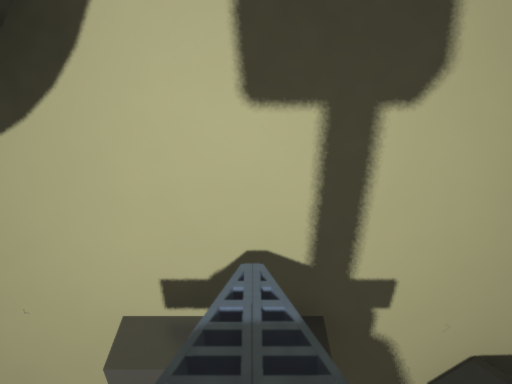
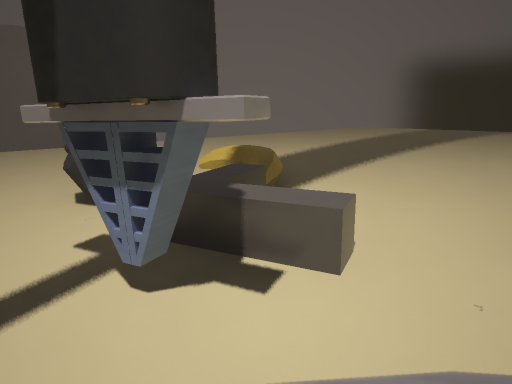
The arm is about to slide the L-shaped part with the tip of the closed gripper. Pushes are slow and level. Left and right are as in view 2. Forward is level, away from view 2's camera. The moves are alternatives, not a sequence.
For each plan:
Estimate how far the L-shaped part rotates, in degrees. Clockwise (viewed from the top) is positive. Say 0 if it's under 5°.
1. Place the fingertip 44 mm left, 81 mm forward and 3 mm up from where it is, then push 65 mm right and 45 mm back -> -28
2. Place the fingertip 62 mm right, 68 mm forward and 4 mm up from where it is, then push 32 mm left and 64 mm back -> 38
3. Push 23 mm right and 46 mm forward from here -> 0
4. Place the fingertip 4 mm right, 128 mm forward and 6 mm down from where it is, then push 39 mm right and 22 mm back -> 26
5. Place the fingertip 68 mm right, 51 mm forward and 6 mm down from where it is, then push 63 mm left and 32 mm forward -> -11
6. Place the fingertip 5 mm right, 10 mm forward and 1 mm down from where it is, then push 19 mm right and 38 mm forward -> 0
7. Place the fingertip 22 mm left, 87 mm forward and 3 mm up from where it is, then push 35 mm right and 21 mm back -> 0
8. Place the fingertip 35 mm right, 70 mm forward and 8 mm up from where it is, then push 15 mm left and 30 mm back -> 0
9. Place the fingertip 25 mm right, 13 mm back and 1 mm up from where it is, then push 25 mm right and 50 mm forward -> -17
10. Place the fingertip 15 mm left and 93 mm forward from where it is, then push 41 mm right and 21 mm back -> 8
